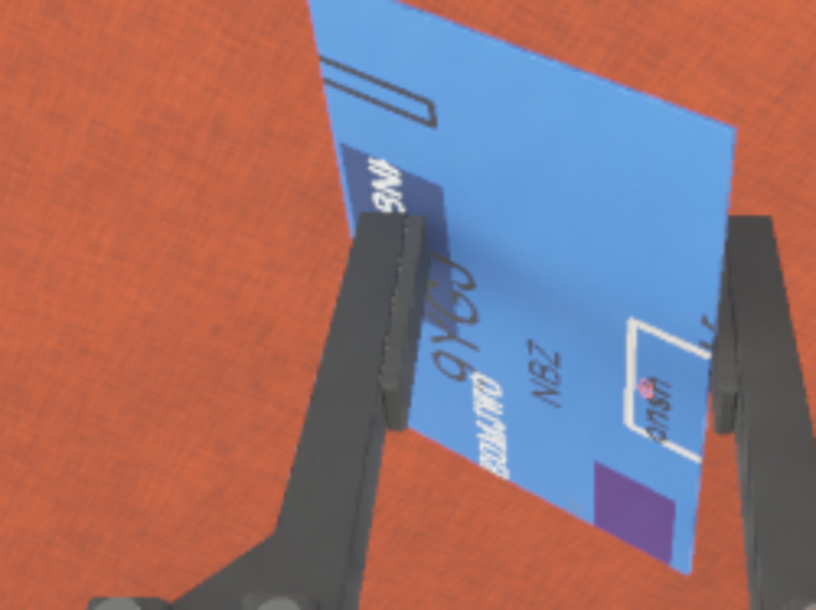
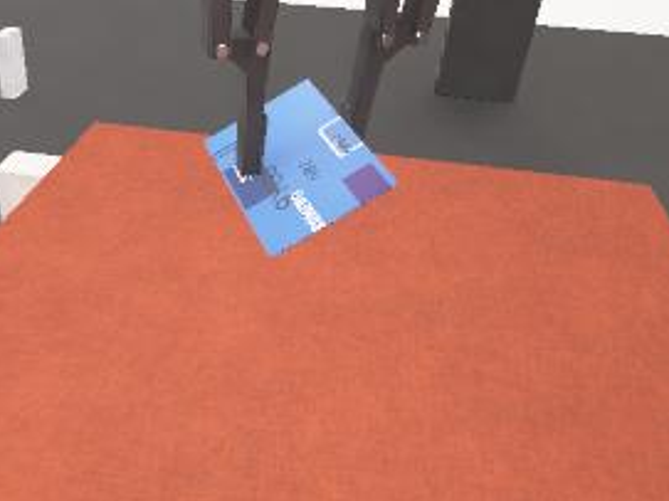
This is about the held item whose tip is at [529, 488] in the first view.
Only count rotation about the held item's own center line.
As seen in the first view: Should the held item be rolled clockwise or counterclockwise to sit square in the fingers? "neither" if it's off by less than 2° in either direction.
Counterclockwise
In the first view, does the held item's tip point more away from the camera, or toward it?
Away
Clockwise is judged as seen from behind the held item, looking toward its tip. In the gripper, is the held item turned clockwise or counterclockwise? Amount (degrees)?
30° clockwise
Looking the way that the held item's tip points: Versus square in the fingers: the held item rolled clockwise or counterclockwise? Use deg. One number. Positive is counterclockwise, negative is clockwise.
-30
